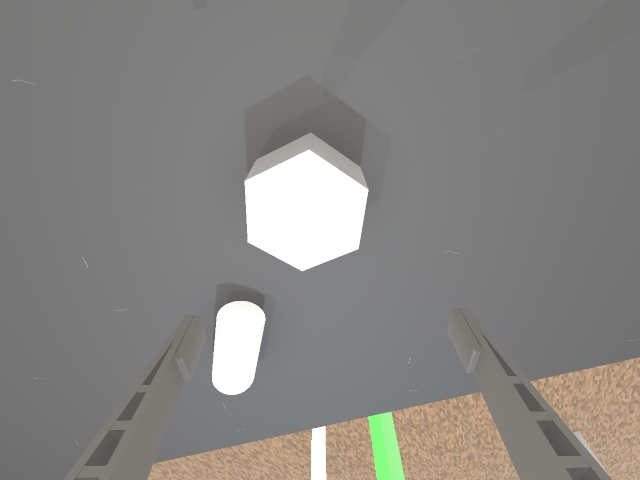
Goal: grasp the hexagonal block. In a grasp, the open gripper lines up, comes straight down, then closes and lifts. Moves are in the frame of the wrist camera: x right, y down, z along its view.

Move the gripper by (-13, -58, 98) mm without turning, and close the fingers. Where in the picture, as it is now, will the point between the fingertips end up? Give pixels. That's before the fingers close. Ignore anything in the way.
(304, 200)

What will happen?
It's held firmly, and lifts cleanly.
